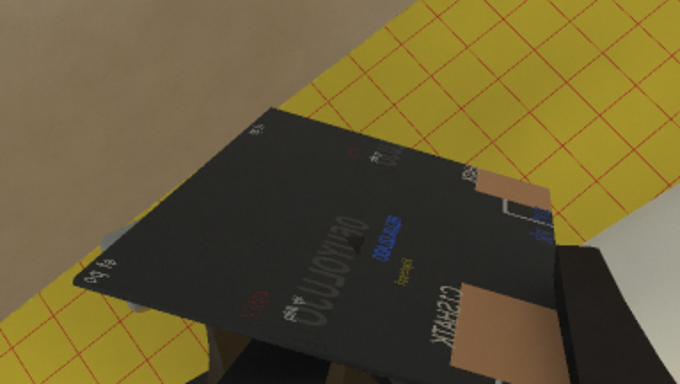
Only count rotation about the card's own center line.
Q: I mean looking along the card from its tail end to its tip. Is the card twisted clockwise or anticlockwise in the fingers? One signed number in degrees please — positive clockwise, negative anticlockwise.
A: 14
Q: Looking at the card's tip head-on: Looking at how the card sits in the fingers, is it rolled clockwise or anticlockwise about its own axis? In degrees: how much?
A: anticlockwise, 14°
